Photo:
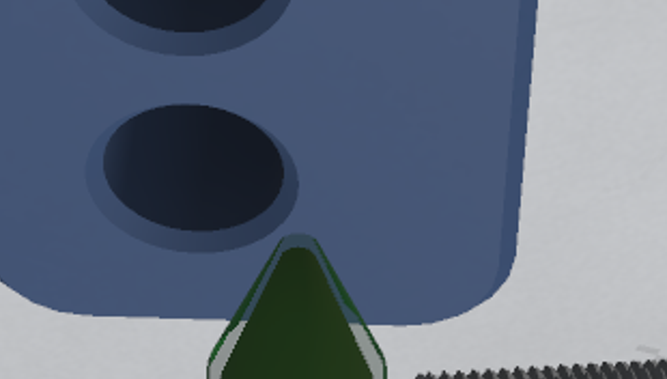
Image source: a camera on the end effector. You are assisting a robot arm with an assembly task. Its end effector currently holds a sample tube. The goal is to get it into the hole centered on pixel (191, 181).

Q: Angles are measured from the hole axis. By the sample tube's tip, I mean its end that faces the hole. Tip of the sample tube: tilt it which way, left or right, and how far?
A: 2.5° to the right
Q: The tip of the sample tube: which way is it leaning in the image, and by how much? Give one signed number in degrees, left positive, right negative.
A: 2.5°
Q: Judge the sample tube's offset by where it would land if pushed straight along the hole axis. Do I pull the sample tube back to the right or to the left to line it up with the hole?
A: left
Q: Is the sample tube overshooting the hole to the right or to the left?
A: right
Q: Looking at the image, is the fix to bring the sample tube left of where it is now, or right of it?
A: The fix is to bring it left.
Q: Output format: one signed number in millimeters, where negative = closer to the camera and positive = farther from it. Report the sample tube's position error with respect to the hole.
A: 3
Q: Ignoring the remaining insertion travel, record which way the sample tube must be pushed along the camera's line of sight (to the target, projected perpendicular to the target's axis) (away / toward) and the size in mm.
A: Toward, 3 mm
